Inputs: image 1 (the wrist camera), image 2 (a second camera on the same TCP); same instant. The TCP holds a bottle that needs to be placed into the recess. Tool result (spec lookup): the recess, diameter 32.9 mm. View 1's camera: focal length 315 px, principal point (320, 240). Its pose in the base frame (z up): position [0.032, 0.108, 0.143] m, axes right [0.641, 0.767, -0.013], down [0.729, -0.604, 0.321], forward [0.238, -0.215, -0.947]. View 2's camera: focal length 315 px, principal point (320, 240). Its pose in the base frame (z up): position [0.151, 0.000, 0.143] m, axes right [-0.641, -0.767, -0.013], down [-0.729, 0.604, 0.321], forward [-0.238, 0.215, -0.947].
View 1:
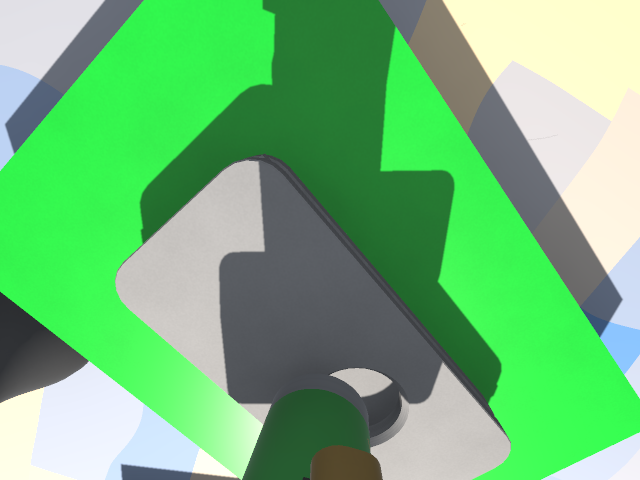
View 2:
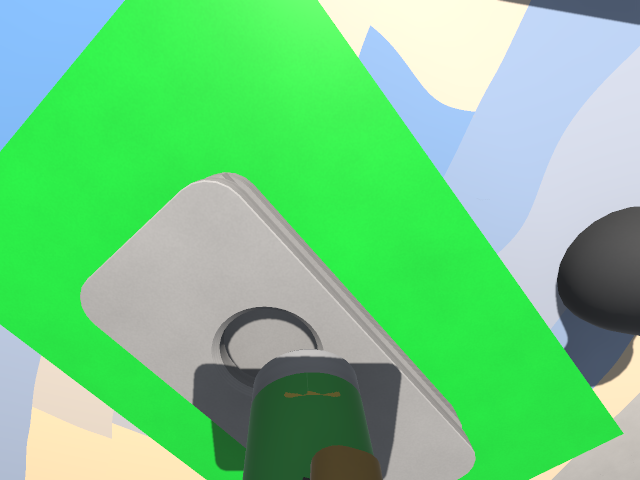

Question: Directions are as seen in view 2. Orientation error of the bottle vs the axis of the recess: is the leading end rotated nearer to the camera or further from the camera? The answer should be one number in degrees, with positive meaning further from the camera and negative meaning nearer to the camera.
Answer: -9
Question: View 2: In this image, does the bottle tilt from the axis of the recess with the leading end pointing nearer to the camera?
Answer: yes
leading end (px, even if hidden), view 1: (319, 414)
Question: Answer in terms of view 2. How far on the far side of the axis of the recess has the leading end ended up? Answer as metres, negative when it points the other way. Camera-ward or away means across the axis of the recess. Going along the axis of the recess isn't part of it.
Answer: +0.0024
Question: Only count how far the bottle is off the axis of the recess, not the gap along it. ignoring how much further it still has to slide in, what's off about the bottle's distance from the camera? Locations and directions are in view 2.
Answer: it's too far
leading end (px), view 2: (305, 380)
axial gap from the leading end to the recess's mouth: 0.0059 m
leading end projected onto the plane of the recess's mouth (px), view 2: (306, 367)
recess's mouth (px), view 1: (356, 410)
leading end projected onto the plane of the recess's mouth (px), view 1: (319, 400)
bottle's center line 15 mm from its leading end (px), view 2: (308, 428)
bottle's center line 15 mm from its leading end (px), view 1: (313, 451)
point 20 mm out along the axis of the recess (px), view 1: (362, 468)
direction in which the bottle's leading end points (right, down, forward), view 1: [0.11, -0.16, 0.98]
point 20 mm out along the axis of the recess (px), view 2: (255, 406)
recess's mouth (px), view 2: (267, 356)
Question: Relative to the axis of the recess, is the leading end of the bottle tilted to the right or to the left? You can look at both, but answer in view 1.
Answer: right
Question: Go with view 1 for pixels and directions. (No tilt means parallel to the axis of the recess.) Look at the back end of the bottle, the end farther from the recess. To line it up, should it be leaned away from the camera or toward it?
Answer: Away
